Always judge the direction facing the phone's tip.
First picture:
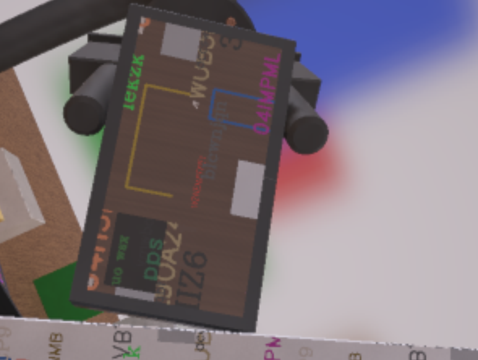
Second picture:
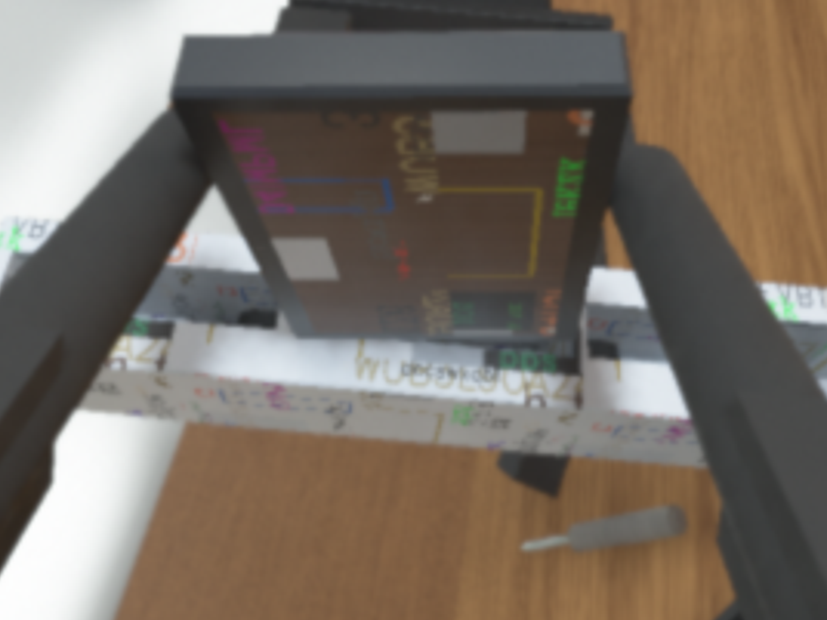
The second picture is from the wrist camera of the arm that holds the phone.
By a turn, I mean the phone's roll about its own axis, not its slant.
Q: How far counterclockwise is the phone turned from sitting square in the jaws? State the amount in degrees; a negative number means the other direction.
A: -3

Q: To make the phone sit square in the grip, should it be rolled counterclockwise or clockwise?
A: Counterclockwise
